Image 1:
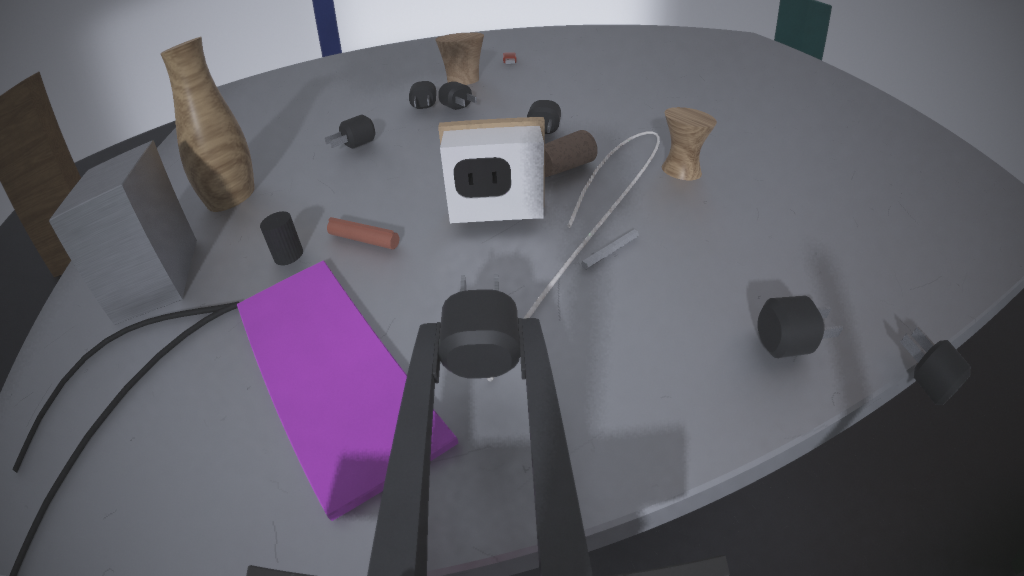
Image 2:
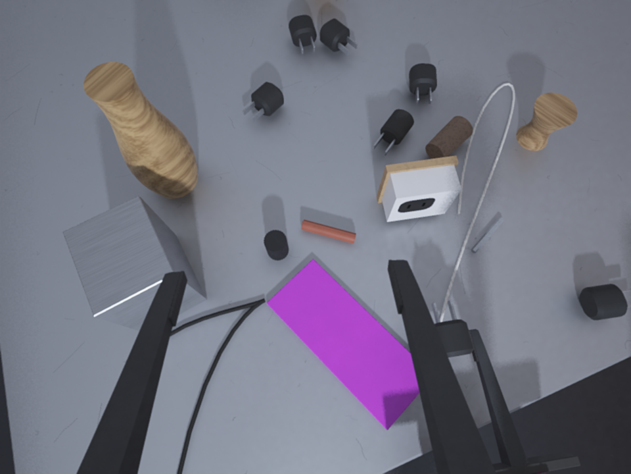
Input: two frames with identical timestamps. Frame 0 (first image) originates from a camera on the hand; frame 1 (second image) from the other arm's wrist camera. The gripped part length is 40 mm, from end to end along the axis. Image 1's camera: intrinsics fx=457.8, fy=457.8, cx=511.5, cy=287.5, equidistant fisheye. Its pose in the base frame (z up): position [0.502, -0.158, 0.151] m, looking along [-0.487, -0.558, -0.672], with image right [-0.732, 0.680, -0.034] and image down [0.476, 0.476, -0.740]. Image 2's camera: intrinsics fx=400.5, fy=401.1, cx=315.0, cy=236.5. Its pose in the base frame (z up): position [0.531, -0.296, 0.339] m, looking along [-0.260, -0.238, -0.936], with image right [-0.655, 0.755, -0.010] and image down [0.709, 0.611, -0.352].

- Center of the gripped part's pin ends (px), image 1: (480, 279)
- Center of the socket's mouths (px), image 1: (482, 178)
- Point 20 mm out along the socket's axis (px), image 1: (482, 197)
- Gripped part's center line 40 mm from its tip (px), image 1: (479, 361)
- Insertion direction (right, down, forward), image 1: [-0.04, -0.67, 0.74]
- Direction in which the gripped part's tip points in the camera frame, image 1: [-0.04, -0.67, 0.74]
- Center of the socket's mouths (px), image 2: (416, 205)
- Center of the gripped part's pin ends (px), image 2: (441, 301)
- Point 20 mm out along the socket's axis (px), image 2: (422, 227)
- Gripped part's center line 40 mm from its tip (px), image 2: (455, 355)
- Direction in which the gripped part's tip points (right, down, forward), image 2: [-0.15, -0.93, 0.35]
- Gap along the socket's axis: 81.5 mm
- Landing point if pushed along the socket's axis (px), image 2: (416, 205)
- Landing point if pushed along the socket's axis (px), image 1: (482, 178)

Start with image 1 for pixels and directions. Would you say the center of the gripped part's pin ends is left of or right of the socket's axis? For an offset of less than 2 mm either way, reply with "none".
none
